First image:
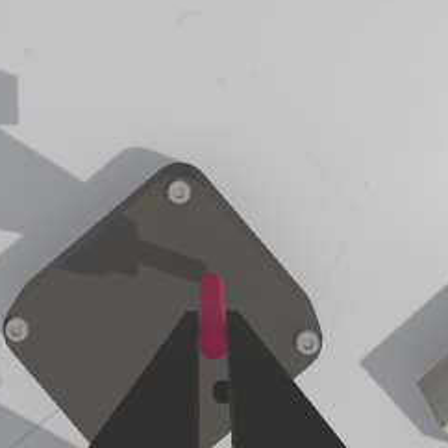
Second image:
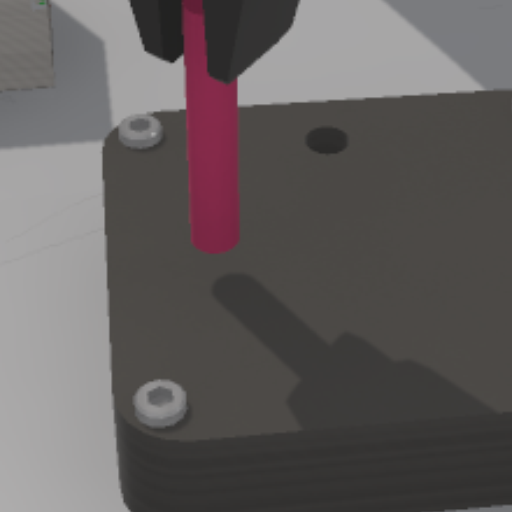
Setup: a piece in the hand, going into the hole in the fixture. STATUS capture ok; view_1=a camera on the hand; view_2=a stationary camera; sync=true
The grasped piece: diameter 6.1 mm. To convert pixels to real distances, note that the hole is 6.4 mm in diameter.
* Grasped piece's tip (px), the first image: (211, 284)
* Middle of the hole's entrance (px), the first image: (222, 392)
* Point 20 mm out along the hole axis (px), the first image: (225, 434)
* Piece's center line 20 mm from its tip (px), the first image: (212, 316)
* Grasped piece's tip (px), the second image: (215, 237)
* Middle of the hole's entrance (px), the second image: (327, 140)
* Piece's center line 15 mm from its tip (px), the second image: (212, 142)
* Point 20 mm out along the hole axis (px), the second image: (330, 22)
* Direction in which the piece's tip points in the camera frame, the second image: [-0.03, 0.80, 0.59]
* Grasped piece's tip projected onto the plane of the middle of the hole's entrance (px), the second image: (216, 271)
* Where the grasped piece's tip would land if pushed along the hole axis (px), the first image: (211, 276)
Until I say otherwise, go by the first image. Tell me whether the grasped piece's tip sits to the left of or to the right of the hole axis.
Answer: Left
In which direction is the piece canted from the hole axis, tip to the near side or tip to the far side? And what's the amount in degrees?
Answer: 0°
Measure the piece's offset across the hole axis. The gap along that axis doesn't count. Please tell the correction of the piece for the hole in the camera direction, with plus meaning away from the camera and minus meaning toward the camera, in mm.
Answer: +31 mm
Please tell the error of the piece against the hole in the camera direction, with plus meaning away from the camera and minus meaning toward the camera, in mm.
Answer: -31 mm
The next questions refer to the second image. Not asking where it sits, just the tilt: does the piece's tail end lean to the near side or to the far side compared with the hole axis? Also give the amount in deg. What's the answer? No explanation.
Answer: 0°
